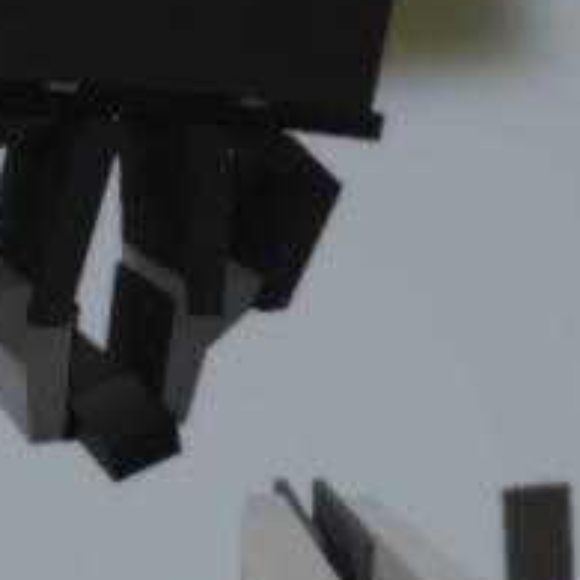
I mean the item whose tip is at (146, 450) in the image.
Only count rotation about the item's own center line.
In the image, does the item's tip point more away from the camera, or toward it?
Toward
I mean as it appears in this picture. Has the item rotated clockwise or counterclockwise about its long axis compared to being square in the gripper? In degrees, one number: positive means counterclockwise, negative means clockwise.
+18
